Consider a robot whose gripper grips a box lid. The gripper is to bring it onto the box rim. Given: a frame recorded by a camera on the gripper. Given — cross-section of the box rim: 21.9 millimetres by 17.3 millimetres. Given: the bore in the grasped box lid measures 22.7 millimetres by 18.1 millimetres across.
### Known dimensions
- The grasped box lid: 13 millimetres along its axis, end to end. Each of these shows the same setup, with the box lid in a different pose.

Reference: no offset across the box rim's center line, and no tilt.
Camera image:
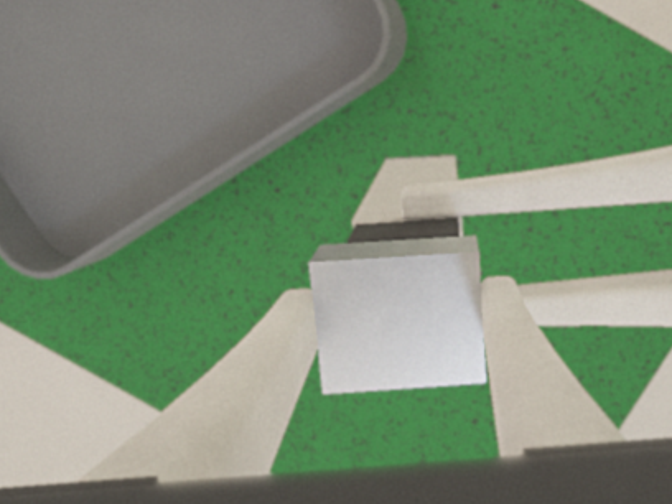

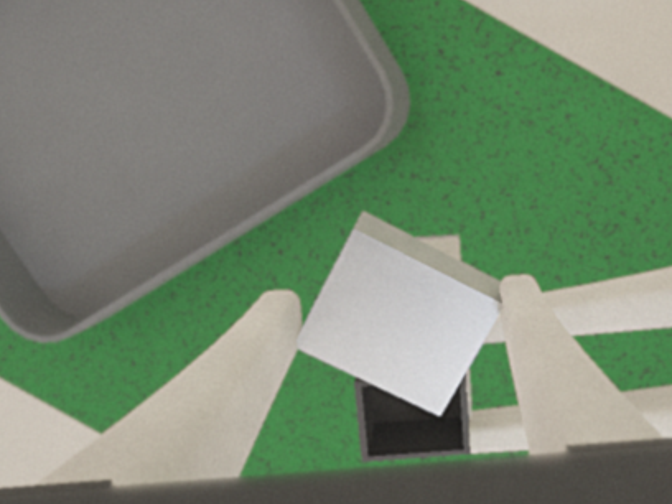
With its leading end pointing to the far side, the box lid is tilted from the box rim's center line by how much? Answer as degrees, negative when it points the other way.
-3

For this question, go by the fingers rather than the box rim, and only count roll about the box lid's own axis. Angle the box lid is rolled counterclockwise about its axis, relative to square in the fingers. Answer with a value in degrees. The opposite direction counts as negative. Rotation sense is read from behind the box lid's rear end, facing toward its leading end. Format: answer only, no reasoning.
-32

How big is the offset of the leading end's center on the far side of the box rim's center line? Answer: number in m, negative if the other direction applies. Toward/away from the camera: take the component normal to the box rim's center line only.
-0.0267

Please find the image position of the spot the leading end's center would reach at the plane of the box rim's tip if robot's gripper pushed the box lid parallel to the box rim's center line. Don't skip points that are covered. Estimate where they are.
(405, 287)

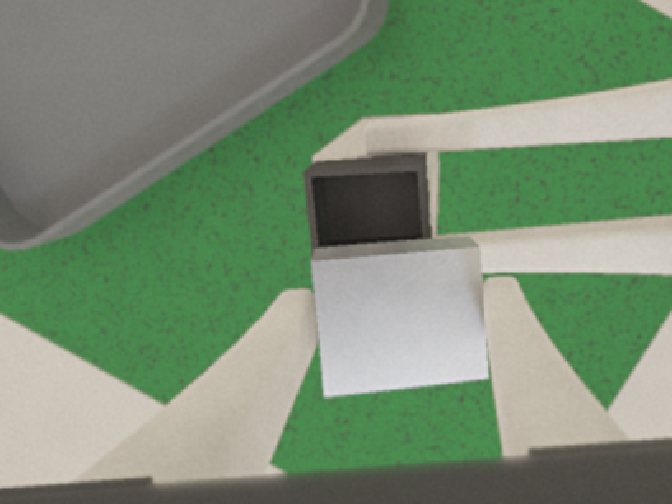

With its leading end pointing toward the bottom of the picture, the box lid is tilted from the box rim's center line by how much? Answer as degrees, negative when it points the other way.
3

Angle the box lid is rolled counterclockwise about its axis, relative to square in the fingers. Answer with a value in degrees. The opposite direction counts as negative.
0

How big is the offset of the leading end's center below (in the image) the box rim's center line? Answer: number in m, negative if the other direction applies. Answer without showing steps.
0.0150

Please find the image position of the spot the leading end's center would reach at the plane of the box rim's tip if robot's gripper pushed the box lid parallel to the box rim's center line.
(399, 292)

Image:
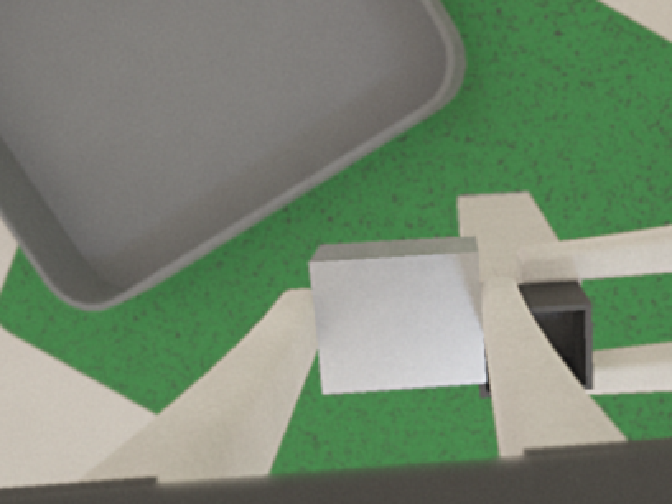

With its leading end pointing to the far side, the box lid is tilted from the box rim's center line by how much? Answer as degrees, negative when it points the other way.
0

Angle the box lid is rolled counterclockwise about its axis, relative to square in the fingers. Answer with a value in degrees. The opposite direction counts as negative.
0

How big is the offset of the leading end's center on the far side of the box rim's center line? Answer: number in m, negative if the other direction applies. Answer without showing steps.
-0.0132

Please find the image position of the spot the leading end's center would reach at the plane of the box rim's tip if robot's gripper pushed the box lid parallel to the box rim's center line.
(404, 297)

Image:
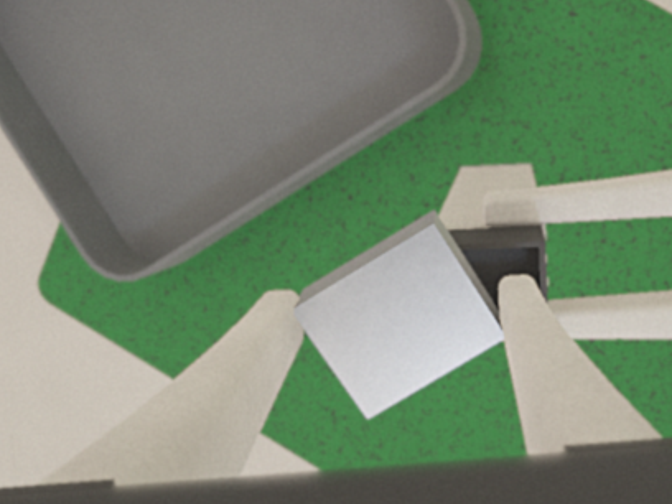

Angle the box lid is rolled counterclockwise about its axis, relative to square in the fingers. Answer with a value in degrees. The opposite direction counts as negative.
28

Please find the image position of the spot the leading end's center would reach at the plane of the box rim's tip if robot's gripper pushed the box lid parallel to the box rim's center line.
(410, 286)

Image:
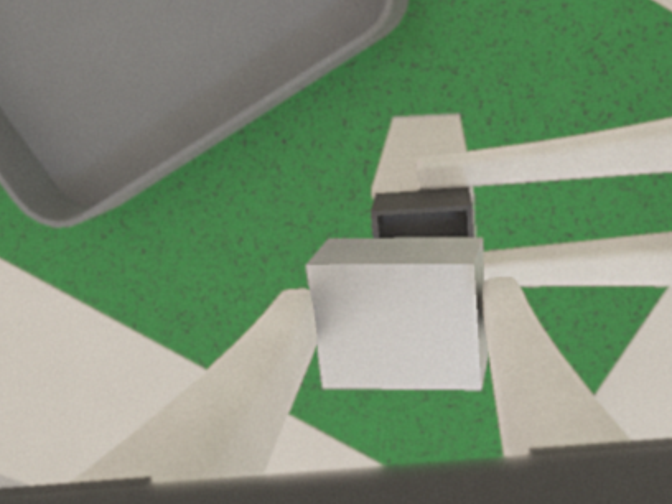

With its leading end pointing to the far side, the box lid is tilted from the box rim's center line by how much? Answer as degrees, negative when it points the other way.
-3

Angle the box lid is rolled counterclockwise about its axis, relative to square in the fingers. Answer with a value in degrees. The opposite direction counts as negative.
0

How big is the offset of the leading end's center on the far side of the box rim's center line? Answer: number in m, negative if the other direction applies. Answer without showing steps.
-0.0004

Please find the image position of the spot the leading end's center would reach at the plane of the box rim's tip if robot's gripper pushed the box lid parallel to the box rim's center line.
(414, 244)

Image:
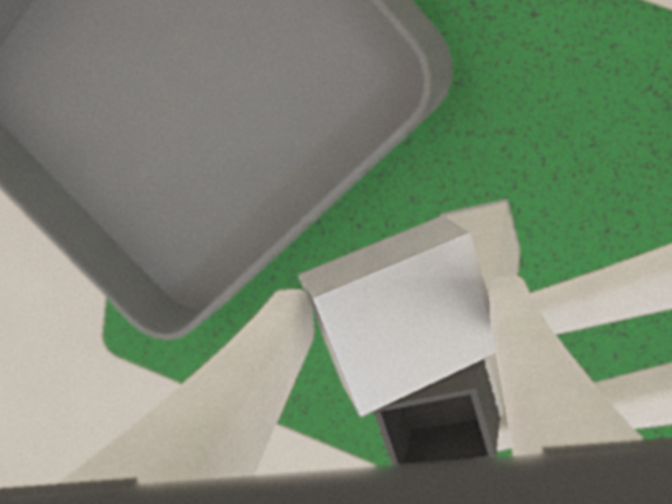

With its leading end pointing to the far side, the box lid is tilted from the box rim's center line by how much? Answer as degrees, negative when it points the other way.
12

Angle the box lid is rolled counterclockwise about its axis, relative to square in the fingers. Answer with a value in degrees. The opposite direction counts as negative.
14

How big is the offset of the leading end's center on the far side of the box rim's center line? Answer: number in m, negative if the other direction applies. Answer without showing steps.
-0.0314

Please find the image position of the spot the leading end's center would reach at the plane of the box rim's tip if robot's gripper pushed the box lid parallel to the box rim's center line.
(402, 279)

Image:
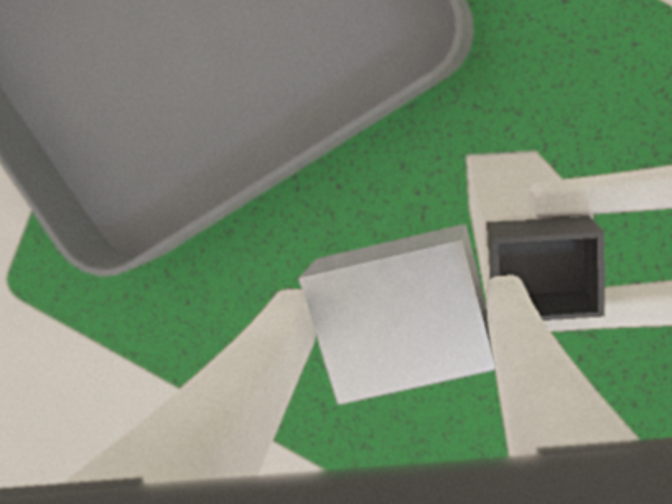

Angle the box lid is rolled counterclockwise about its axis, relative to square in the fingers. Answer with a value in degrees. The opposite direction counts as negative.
11

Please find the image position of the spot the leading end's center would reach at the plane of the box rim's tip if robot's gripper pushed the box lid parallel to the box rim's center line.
(409, 285)
